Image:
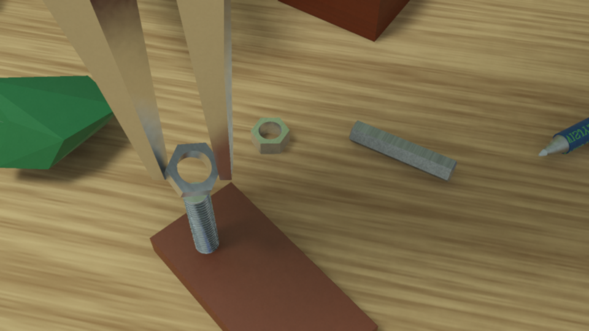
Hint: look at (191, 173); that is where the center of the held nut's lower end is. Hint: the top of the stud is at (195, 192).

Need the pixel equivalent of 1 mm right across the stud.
3.5
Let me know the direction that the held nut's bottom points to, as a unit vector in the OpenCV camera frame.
[-0.26, 0.24, 0.93]
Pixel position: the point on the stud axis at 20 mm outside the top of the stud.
(186, 149)
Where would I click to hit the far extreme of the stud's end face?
(193, 181)
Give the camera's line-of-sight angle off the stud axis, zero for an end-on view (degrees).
35
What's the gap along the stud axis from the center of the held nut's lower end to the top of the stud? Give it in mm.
14 mm
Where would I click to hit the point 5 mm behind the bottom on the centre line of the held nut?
(193, 168)
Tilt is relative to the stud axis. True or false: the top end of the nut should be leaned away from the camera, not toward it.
True
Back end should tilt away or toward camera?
away
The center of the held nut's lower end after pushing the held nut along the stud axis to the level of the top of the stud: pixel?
(198, 201)
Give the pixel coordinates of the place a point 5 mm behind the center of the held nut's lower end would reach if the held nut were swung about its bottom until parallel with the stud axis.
(189, 162)
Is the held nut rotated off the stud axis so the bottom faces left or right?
Left
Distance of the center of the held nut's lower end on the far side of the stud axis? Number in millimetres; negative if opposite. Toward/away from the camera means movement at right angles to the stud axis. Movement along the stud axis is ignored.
-4
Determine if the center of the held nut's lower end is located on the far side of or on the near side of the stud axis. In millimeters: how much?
4 mm to the near side
